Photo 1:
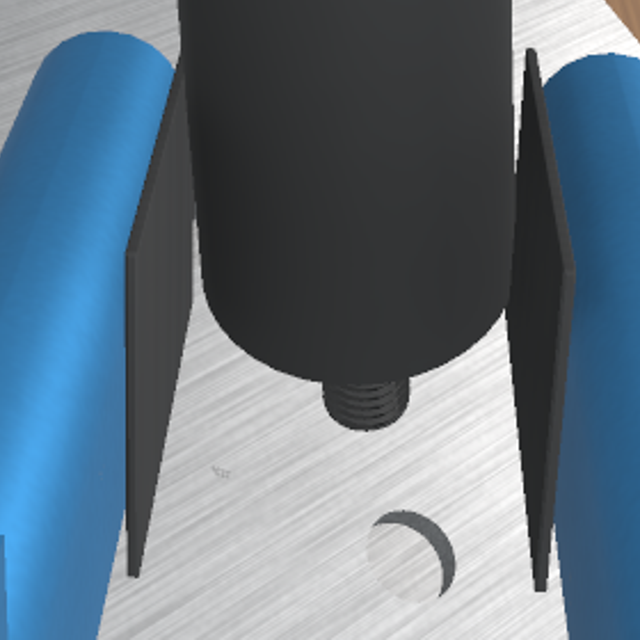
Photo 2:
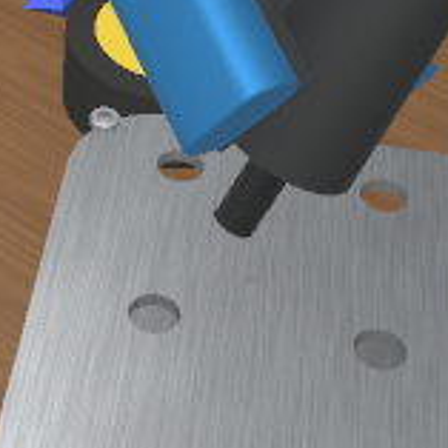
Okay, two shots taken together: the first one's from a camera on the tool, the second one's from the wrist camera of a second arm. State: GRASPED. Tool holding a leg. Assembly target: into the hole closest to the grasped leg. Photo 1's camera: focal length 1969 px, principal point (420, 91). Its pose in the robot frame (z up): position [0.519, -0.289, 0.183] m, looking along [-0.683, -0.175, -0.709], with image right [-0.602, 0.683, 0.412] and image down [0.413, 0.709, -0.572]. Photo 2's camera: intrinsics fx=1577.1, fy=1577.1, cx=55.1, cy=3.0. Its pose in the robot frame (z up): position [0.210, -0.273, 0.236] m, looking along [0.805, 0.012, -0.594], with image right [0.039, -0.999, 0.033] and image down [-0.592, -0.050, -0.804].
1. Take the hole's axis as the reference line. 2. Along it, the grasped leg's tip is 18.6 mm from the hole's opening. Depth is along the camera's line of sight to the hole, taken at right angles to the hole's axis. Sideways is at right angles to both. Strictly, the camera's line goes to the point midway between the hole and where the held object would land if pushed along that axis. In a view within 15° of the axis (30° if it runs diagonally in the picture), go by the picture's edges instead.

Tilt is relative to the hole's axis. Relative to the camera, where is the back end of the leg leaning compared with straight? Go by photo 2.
Away from the camera

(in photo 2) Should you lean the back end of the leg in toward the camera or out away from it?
toward

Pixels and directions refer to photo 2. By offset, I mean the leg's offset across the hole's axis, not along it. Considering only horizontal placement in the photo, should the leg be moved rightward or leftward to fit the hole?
It should be moved leftward.

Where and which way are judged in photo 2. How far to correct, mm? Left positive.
12 mm

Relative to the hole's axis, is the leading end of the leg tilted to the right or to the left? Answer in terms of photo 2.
Left

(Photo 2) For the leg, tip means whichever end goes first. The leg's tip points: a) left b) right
a

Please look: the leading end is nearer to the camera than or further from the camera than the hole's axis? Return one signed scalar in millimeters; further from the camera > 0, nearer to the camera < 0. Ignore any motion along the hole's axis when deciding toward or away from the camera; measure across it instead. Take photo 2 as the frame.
6
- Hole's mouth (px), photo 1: (411, 555)
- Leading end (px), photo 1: (366, 398)
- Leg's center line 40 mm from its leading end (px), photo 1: (348, 69)
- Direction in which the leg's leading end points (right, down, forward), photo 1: [0.02, 0.73, 0.68]
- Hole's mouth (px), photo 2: (154, 313)
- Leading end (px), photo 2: (232, 224)
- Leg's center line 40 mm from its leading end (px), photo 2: (350, 45)
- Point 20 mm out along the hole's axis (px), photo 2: (162, 234)
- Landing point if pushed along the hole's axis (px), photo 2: (222, 297)
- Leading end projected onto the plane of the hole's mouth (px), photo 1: (291, 487)
